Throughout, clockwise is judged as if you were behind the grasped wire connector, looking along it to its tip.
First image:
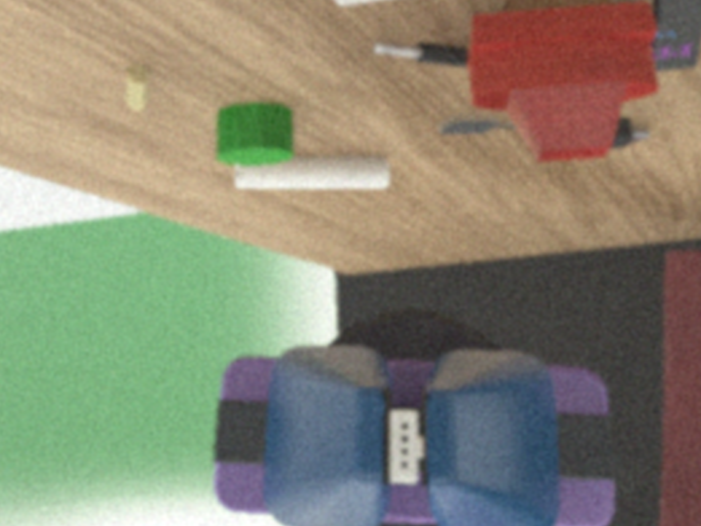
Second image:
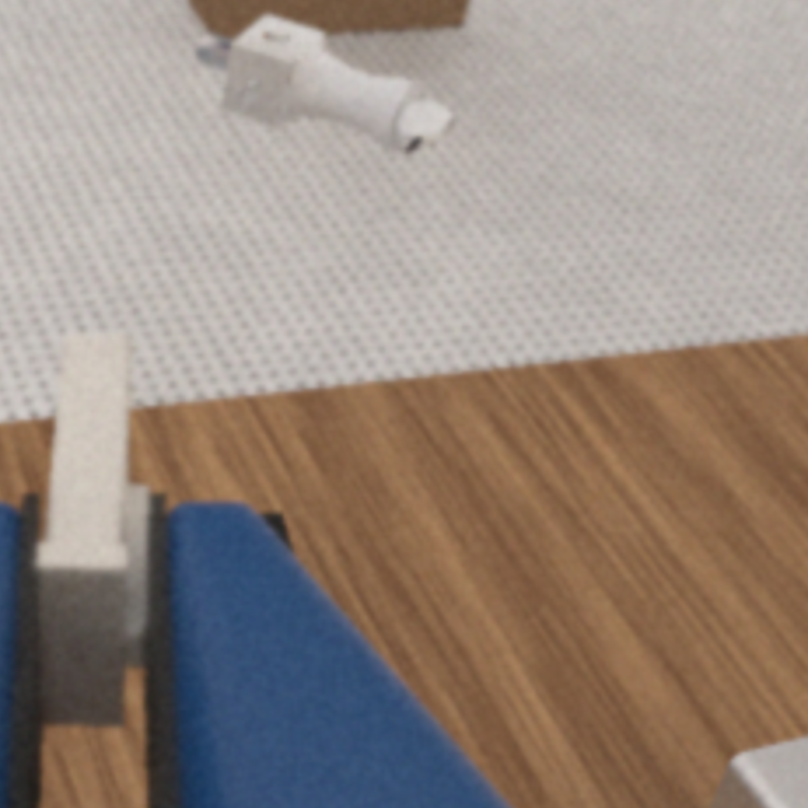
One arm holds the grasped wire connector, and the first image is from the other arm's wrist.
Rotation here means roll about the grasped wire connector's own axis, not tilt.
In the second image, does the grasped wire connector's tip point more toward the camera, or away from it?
Away

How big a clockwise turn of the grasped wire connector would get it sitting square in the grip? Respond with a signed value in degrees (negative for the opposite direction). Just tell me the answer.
0
